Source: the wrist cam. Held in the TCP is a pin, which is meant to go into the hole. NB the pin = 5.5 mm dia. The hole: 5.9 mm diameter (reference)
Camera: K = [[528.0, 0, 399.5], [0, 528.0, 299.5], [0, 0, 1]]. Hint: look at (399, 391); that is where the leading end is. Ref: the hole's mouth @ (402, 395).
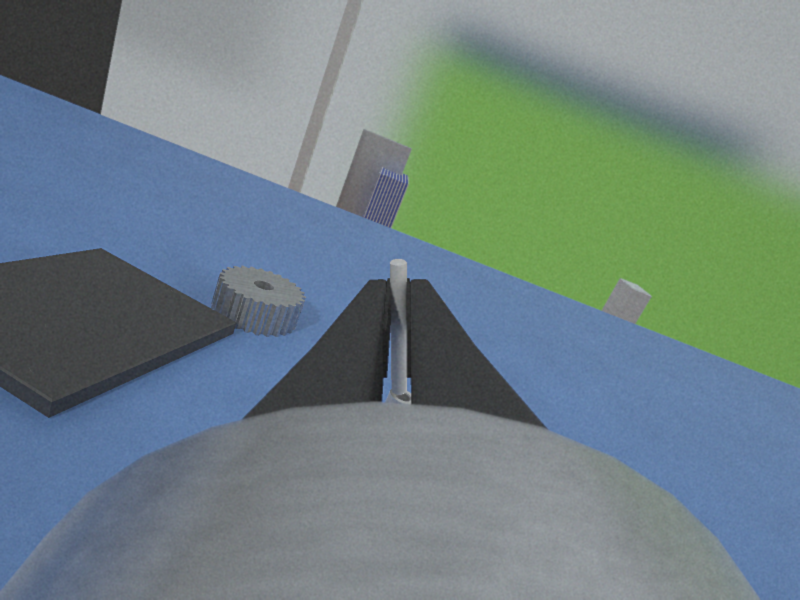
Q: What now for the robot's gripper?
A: Swing the pin's back end 21° to the right and 6° further from the camera, pivoting on its leading end. Shift the pin 2 mm to the right. Then guide it straight in.
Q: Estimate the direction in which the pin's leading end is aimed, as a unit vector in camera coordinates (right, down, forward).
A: [0.01, 0.93, 0.36]
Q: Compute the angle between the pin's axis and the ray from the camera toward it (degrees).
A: 59
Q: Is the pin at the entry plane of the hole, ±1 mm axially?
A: Yes
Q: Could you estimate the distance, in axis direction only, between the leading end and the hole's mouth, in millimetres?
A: 1
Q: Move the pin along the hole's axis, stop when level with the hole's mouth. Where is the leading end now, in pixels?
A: (398, 394)
